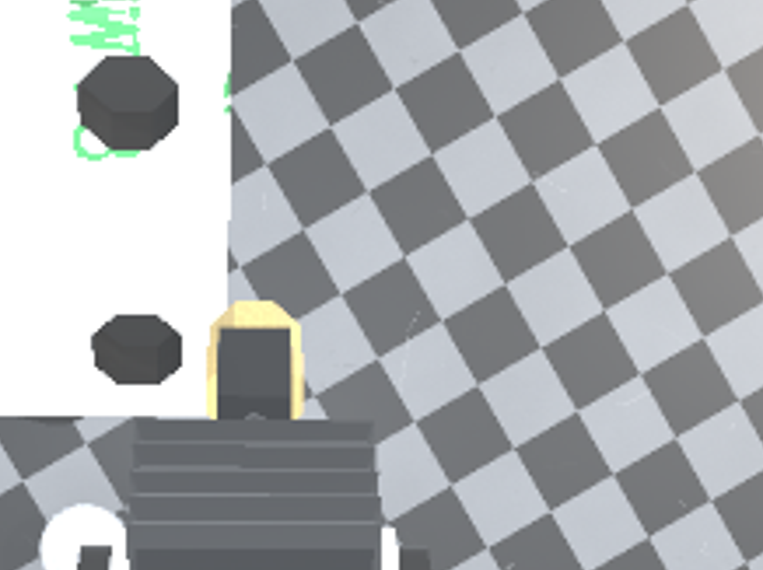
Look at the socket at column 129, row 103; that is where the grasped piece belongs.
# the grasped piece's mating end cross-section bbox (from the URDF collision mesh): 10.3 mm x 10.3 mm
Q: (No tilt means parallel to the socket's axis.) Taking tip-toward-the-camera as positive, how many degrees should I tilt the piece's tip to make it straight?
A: 3 degrees

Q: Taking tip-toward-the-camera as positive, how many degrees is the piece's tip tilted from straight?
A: -3 degrees

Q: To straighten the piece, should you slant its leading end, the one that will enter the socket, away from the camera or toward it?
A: toward

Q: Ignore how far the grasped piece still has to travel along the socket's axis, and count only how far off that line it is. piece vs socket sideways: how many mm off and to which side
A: 13.5 mm, right

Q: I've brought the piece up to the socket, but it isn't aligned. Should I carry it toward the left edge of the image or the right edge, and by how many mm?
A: The left edge, 13.5 mm

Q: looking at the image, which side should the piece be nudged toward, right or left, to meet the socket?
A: left

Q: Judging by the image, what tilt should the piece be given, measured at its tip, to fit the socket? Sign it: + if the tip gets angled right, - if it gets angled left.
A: -2°

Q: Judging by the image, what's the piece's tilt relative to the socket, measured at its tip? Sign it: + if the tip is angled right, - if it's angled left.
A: 2°

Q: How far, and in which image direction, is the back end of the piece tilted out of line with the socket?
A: 2° to the left

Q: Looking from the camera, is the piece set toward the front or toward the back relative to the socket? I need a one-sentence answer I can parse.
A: It is set toward the back.

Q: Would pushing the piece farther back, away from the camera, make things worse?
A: Yes
